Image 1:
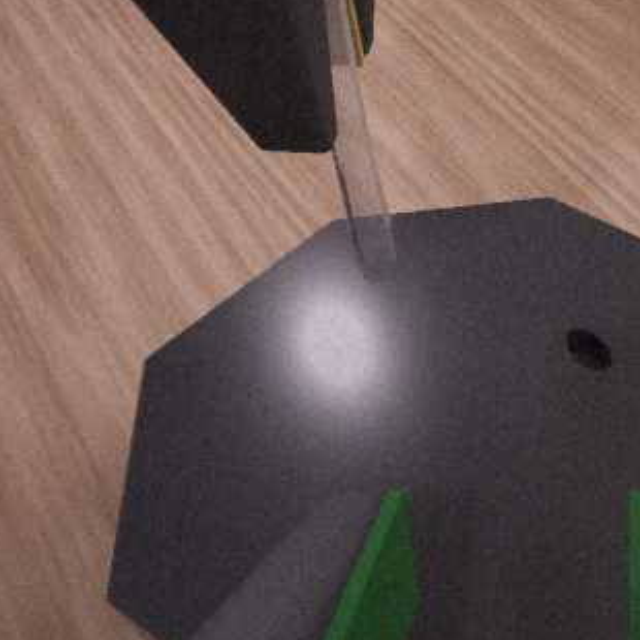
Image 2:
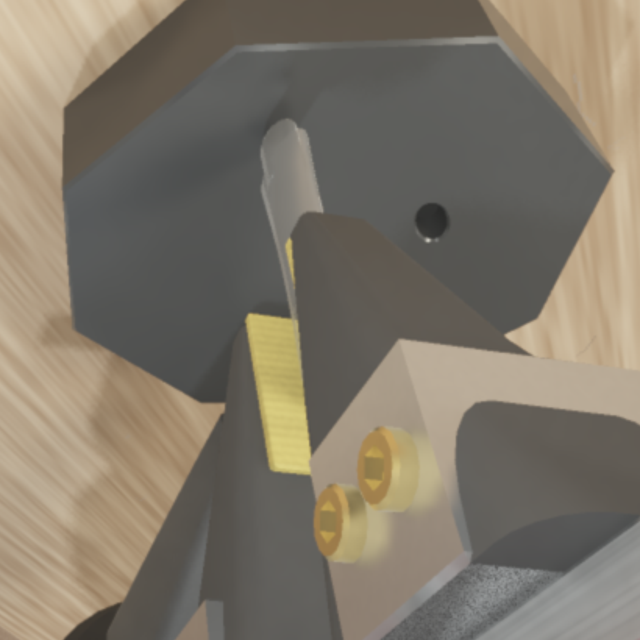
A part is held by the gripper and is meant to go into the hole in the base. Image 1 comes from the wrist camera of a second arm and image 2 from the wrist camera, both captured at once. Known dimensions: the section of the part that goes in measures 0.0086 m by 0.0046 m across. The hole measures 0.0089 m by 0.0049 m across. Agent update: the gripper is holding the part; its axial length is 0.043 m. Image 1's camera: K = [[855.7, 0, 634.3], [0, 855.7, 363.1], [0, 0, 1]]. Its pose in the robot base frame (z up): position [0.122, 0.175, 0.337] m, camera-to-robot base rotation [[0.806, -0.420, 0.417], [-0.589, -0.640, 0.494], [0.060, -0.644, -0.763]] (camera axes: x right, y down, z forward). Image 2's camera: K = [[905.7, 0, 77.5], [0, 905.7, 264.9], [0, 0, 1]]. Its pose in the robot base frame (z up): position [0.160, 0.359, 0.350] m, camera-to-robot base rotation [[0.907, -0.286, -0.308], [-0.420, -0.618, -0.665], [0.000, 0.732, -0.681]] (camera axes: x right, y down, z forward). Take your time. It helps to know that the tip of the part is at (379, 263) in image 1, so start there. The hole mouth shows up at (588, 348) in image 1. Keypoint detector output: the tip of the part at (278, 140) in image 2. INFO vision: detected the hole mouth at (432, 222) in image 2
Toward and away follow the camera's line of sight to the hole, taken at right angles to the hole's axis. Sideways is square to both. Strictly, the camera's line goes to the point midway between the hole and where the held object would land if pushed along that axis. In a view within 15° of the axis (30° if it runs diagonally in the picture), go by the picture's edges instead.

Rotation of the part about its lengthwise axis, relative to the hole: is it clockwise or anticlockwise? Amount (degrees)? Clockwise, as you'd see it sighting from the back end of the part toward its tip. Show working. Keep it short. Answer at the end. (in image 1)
Across its tip, its midline runs from (364, 263) to (393, 264)
Matched to the hole, that would run from (365, 269) to (392, 258)
So it's rolled about 36° clockwise
So: Clockwise, 36 degrees
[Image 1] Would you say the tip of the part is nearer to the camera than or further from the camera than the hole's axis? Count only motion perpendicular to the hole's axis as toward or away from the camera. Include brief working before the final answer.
Image 1: tip at (379, 263), hole at (588, 348)
Image 2: tip at (278, 140), hole at (432, 222)
Let g be the gap along the axis, d the offset away from image 1's camera, and s the offset to the right in image 1
s ≈ -28.6 mm
In image 1 it looks 11.6 mm out along the axis: 0.66 g + 0.74 d + 0.13 s = 11.6
In image 2 it looks -18.6 mm out along the axis: 0.75 g - 0.58 d + 0.33 s = -18.6
Solving: g = 2.2 mm, d = 18.7 mm
So: Further
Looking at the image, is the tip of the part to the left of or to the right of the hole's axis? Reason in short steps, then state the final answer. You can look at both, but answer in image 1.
Tip at (379, 263), hole at (588, 348)
Gap along the axis ≈ 2.3 mm
Pushed straight in, it lands at (381, 274)
Its miss has a component of 197.6 px to the left
Scale that way ≈ 6.9 px/mm
Offset = 197.6 / 6.9 = 28.6 mm
So: Left
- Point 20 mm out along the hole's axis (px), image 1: (591, 243)
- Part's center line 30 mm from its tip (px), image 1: (337, 84)
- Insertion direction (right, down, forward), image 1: [-0.06, 0.64, 0.76]
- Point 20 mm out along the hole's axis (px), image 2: (467, 317)
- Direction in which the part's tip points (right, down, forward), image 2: [0.00, -0.73, 0.68]
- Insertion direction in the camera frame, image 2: [0.00, -0.73, 0.68]
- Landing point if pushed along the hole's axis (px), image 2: (275, 131)
